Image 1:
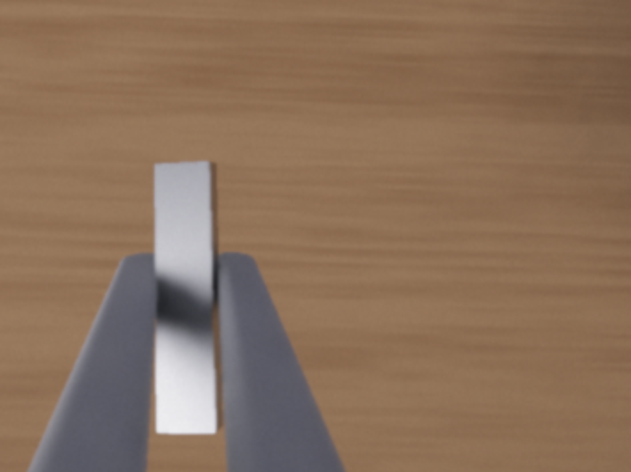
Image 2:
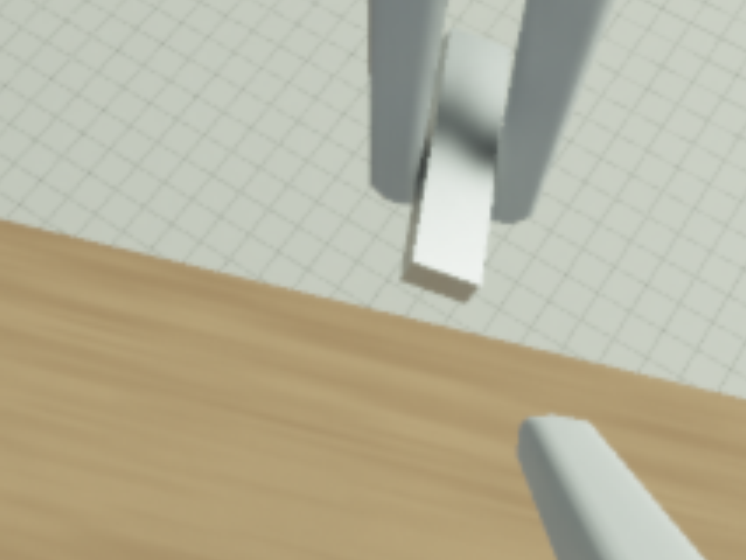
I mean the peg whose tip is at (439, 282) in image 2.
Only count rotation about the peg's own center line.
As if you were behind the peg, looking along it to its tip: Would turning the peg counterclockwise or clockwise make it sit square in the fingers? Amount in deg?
Clockwise, 16.1°
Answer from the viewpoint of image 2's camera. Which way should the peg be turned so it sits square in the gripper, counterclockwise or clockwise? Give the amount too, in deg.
Counterclockwise, 16.1°
